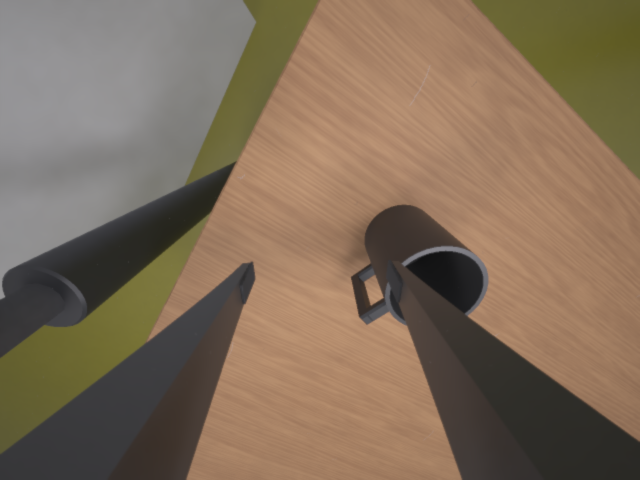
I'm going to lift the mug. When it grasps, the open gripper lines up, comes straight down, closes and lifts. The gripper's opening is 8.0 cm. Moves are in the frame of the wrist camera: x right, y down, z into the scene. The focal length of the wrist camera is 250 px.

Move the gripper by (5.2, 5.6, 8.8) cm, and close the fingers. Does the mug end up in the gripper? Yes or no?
No

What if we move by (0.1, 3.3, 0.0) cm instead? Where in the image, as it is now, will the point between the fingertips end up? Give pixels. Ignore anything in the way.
(323, 324)

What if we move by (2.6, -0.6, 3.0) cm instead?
(357, 255)

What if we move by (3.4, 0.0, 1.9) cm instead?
(370, 266)

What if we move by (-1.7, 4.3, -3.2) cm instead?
(284, 368)

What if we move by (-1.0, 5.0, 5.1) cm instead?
(308, 323)

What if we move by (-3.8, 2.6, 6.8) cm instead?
(277, 290)

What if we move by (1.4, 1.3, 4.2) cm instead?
(338, 280)

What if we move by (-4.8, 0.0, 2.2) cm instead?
(251, 265)
